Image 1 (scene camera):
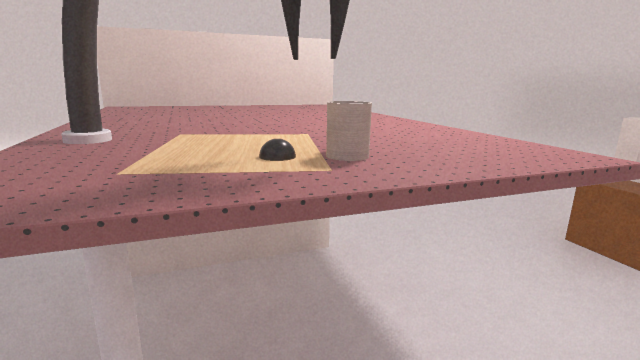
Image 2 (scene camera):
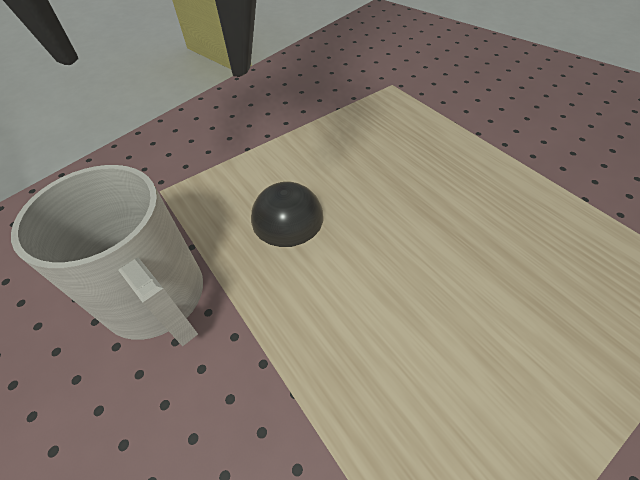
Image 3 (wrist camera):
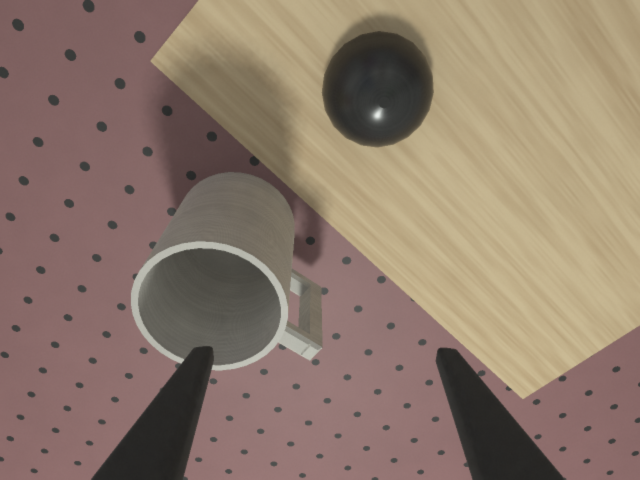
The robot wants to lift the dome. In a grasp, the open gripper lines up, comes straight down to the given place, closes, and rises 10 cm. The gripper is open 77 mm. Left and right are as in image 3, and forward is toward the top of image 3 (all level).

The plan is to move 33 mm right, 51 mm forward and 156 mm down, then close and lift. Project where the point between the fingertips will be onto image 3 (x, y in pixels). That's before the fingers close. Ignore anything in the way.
(378, 107)

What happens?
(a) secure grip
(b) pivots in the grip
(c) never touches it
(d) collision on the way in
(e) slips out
a

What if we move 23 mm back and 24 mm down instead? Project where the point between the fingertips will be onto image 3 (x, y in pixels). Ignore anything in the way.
(323, 358)

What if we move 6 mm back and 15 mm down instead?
(324, 341)

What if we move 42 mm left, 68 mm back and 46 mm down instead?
(237, 400)

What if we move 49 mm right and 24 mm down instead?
(450, 313)

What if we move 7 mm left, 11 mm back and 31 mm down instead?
(305, 325)

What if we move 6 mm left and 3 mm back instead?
(308, 360)

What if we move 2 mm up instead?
(325, 359)

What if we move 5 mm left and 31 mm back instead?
(312, 420)
